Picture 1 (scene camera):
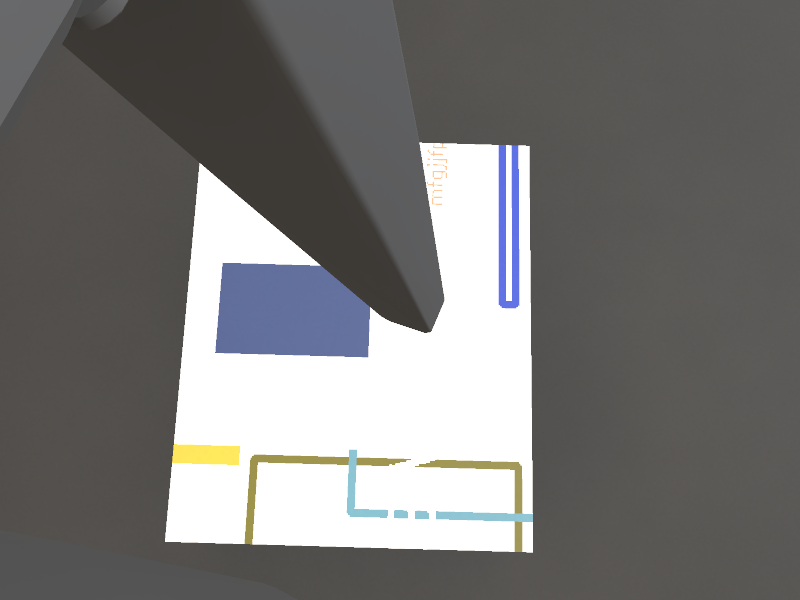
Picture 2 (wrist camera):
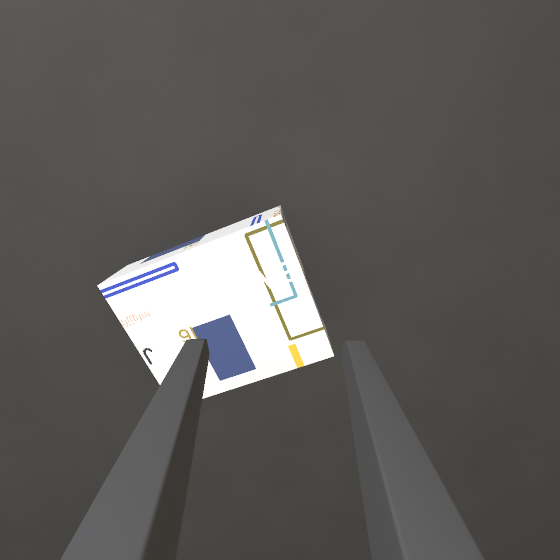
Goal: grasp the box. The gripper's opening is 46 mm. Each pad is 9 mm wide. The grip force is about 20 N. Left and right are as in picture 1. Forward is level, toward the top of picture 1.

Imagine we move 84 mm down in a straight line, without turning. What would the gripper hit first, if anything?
The box
